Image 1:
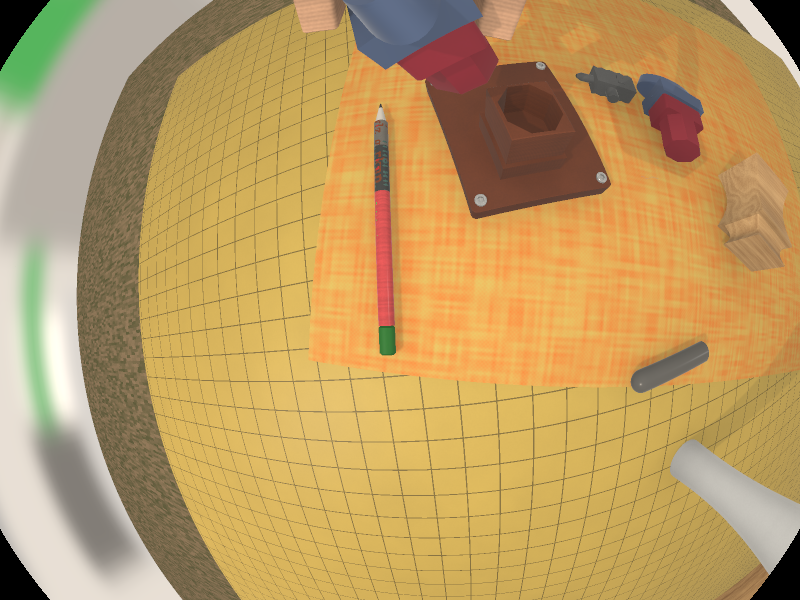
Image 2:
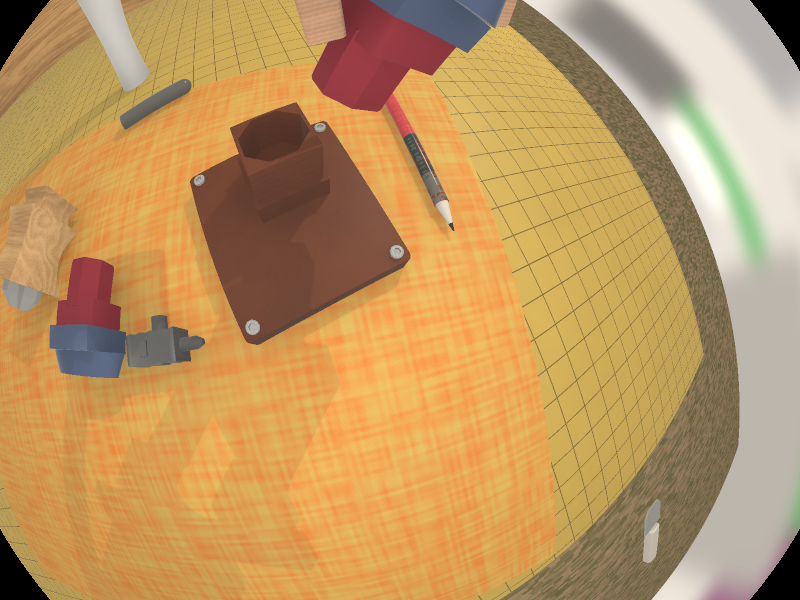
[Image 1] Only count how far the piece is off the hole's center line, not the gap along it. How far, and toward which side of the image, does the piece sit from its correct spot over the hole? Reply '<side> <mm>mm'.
left 27.6mm
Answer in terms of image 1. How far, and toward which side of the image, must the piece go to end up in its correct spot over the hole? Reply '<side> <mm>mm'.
right 27.6mm
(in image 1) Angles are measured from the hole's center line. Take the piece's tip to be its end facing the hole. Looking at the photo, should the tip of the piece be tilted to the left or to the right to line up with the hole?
To the left.
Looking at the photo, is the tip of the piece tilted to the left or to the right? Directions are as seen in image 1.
To the right.
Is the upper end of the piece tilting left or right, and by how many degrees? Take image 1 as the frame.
Left, 21 degrees
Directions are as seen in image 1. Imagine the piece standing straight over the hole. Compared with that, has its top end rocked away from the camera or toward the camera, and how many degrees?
Toward the camera, 11 degrees.
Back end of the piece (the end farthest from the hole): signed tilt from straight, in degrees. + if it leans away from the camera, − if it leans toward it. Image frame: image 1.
-11°
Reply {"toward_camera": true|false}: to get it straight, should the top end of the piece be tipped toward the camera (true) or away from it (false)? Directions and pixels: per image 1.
{"toward_camera": false}
